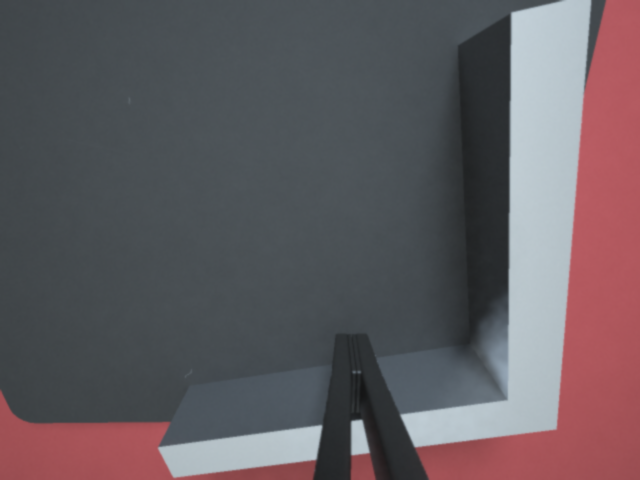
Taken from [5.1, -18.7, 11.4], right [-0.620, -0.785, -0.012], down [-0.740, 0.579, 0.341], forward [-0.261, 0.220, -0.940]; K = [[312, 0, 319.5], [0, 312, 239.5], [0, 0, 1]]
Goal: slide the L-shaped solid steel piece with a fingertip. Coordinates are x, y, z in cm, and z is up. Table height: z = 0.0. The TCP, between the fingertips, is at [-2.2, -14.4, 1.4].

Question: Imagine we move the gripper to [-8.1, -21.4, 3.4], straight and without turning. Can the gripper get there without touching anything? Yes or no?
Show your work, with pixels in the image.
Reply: Path of the gripper's tip: [351, 352] to [627, 403]
Height above the table: 1.4 cm to 3.4 cm
After 3.0 cm, a finger hits the L-shaped solid steel piece at [454, 407].
Answer: No
